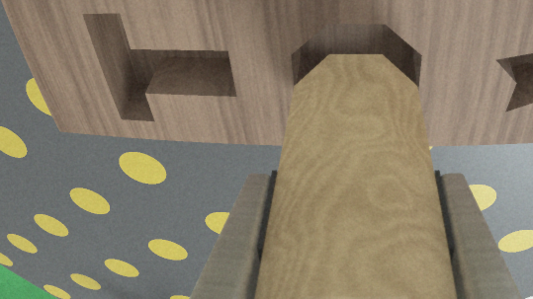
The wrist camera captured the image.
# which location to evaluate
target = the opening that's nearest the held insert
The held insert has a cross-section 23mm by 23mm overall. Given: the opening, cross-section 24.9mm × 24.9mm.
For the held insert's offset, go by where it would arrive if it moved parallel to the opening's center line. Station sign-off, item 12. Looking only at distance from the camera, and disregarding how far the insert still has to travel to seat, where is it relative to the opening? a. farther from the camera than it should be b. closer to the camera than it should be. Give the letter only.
a
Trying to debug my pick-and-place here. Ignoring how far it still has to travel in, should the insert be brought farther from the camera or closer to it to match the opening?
Closer
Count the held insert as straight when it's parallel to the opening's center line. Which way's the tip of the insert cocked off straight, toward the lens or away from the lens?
Away
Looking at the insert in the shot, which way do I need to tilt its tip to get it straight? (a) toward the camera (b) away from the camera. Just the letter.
a
